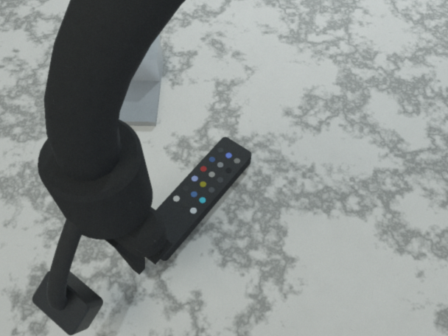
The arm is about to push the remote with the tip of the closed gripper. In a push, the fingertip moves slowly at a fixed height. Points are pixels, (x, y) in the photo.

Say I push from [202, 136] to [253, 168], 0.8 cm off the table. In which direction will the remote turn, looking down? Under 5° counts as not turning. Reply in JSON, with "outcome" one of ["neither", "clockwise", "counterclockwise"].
{"outcome": "clockwise"}
